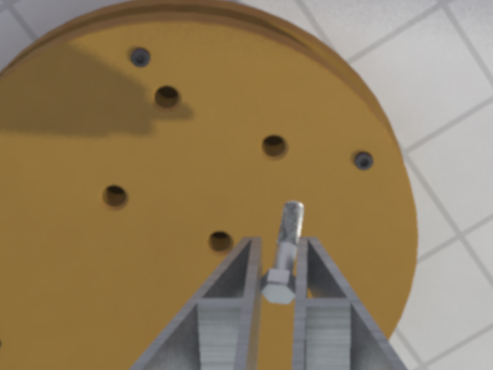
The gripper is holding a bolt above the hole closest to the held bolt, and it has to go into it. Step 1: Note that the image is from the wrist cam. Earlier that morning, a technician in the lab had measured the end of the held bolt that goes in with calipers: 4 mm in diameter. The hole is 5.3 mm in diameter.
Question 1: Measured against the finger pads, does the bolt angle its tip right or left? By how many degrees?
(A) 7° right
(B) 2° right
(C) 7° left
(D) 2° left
A

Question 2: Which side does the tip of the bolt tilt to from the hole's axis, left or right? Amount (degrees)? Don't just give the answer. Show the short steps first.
Tip at (294, 206)
10 mm back along its center line: (285, 252)
If it were straight, that would be at (295, 237)
The difference has a component of 10.1 px left
At about 5.48 px/mm, that's 10.1 / 5.48 = 1.8 mm
Its rear end leans asin(1.8 / 10) = 10° that way, so its tip points right
Answer: 10° right

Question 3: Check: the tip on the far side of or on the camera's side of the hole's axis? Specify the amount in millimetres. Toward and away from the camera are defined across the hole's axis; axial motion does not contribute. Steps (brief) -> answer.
Tip at (294, 206), hole at (273, 147)
Gap along the axis ≈ 23.1 mm
Pushed straight in, it lands at (291, 148)
Its miss has a component of 1.7 px away from the camera
Scale that way ≈ 4.15 px/mm
Offset = 1.7 / 4.15 = 0.4 mm
Answer: 0.4 mm to the far side

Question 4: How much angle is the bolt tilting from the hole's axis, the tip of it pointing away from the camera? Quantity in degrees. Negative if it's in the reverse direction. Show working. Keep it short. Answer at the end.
If it were straight, the bolt would be seen about 32° from end-on
It's seen about 53° from end-on
Its rear end leans 53 - 32 = 21° away from the camera, so its tip points towards the camera
Answer: -21

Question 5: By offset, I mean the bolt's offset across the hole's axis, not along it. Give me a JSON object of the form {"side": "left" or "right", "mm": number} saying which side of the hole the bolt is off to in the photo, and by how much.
{"side": "right", "mm": 3.9}

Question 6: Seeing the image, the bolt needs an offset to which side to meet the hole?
The left
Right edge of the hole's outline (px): (285, 146)
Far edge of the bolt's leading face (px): (294, 213)
